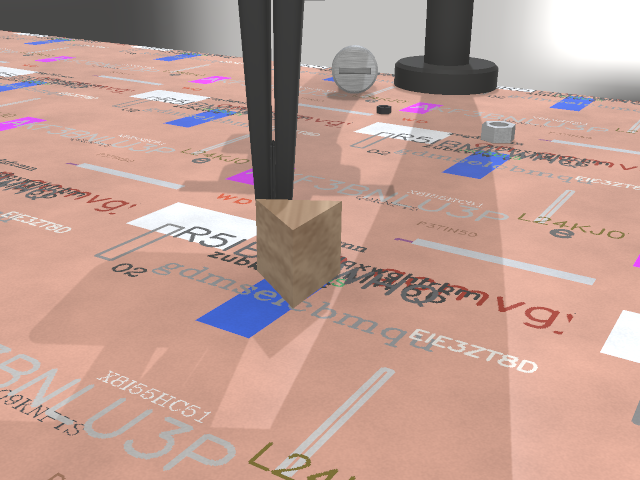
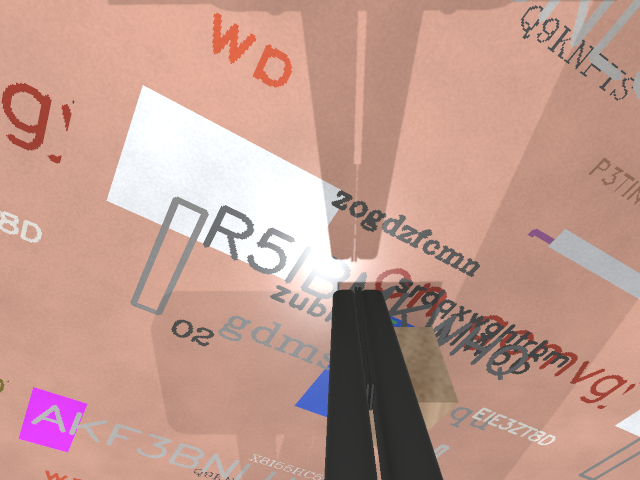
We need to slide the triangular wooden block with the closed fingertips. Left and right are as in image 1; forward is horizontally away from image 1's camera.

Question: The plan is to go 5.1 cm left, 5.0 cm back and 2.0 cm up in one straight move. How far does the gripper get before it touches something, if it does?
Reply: All the way
